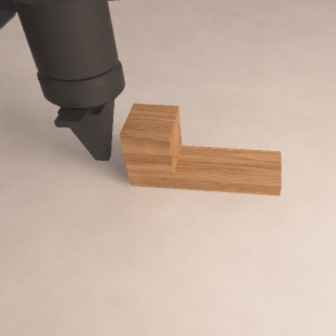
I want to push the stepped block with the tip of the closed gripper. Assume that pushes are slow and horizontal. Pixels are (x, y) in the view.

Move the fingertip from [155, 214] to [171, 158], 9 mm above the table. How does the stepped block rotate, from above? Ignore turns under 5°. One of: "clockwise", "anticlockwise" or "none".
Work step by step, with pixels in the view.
In the view, it goes mostly up.
The center of mass is at [181, 155]. Projected to the push's height, it's at [182, 165].
The push's line passes left of the center of mass.
Pushing up, left of the center of mass, turns it clockwise.
Answer: clockwise
